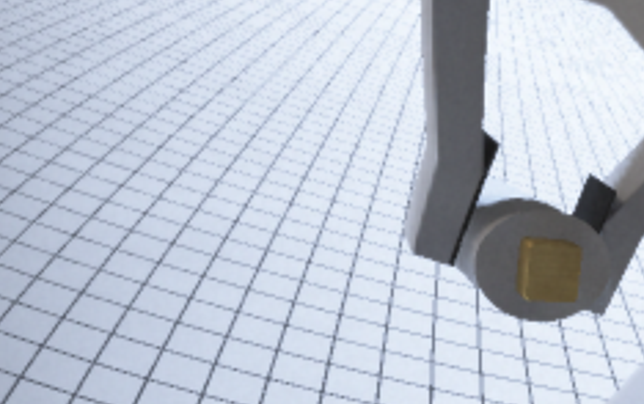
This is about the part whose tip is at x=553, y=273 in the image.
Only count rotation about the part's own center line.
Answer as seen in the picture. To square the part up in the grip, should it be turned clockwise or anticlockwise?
clockwise
